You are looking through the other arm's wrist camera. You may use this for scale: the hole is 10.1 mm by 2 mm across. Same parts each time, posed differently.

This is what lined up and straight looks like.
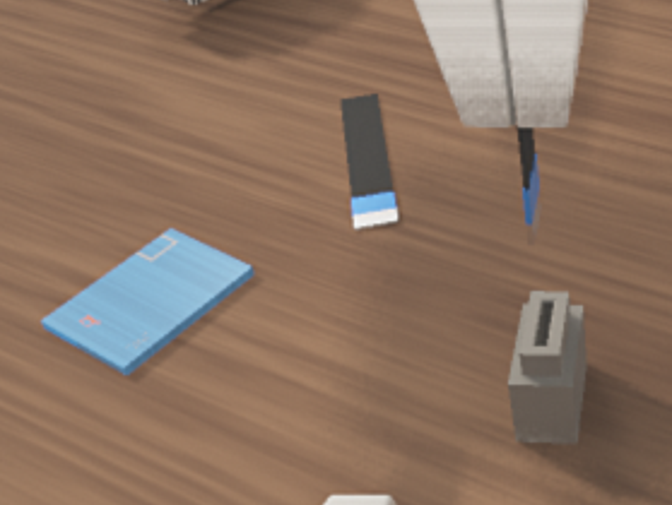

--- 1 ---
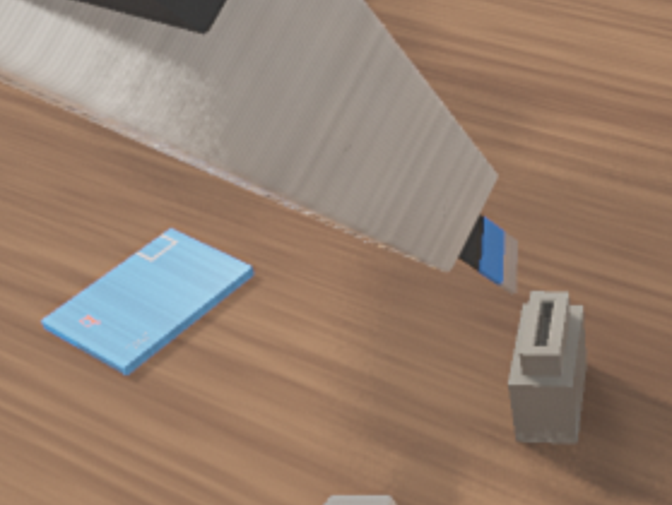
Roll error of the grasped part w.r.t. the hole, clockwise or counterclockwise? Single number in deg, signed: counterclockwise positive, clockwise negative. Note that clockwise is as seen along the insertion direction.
-2
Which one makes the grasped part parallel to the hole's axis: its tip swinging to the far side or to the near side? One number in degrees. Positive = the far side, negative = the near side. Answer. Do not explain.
-21
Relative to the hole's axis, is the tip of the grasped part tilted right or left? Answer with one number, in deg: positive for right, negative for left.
+28
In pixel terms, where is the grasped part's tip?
[514, 267]
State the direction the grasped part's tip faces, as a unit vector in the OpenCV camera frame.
[0.46, 0.38, 0.80]
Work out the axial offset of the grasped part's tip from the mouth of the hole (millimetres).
9.3 mm

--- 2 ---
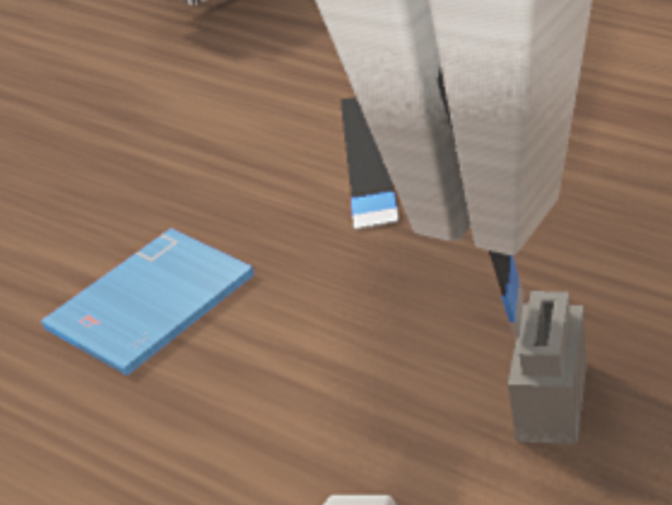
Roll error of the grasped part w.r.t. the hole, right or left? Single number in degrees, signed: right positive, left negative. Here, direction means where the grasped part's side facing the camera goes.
+2
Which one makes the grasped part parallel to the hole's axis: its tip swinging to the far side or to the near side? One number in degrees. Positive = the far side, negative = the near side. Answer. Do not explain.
-5
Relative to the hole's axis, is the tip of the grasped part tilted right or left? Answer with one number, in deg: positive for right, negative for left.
+6
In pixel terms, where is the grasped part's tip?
[519, 316]
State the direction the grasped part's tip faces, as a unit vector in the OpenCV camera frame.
[0.14, 0.68, 0.72]
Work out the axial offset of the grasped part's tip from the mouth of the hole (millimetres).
1.3 mm

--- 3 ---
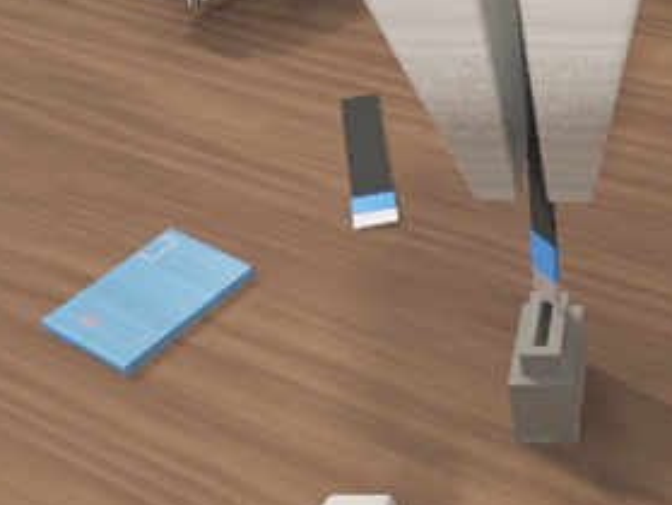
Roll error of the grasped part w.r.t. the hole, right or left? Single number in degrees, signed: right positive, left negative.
+31
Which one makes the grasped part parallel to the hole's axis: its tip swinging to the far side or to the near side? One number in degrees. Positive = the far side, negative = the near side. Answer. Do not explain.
+19
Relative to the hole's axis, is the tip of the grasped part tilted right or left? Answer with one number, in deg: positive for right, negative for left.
-2
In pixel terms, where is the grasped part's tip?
[547, 296]
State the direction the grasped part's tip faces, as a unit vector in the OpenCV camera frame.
[0.04, 0.93, 0.37]
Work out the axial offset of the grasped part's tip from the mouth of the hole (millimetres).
4.1 mm

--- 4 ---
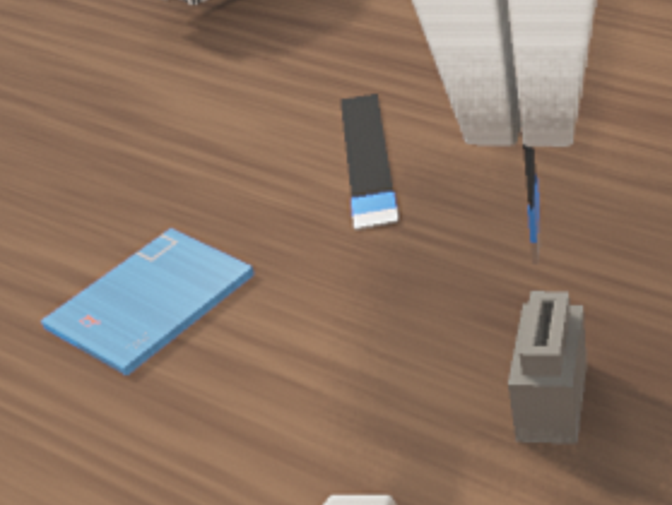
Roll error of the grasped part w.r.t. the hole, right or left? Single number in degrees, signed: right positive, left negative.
+4
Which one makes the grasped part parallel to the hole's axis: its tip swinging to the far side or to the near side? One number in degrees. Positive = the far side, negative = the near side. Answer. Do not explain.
+2
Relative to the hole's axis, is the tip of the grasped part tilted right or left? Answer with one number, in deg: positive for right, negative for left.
-1
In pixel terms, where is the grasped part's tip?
[537, 245]
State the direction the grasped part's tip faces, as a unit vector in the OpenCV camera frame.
[0.04, 0.78, 0.62]
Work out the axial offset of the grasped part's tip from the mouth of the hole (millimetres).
16.2 mm

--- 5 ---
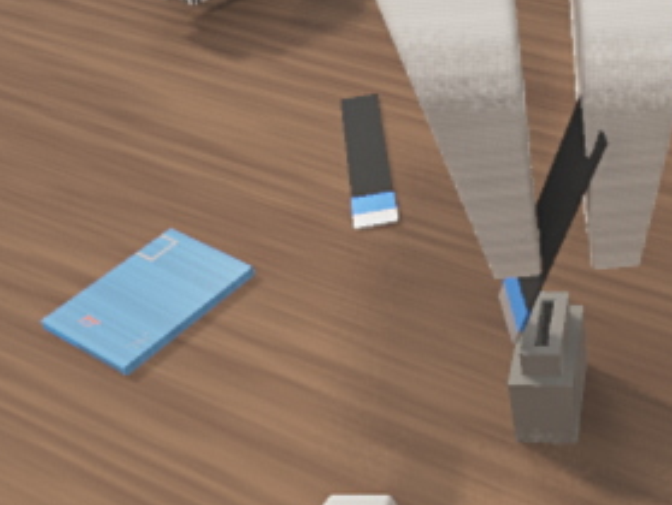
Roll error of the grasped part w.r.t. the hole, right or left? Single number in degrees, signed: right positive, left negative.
+24
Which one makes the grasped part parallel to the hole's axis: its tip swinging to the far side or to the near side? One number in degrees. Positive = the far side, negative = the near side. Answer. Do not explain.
-17
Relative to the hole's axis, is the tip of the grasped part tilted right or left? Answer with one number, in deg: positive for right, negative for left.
-16
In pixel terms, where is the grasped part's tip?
[508, 319]
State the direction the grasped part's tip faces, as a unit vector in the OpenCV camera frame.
[-0.27, 0.54, 0.80]
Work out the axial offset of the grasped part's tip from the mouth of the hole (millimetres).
1.8 mm
